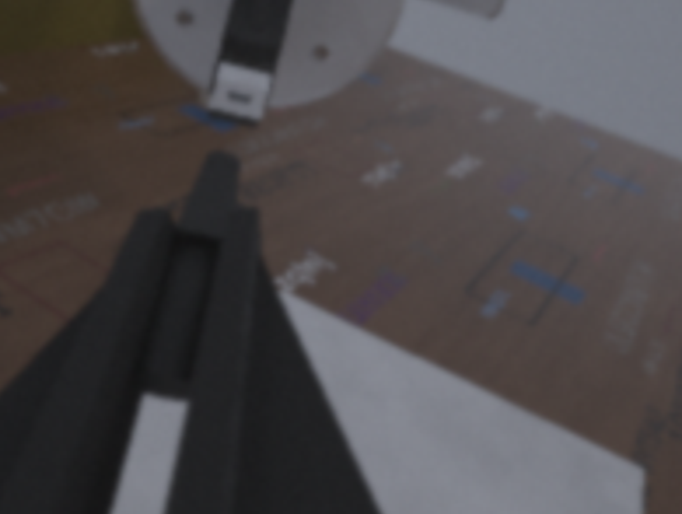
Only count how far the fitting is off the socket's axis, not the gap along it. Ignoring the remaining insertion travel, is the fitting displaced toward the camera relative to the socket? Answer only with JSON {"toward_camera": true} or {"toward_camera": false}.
{"toward_camera": false}
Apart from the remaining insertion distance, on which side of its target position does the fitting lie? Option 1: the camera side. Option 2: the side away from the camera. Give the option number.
2
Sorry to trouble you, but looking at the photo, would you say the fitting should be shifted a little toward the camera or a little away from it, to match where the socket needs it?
toward
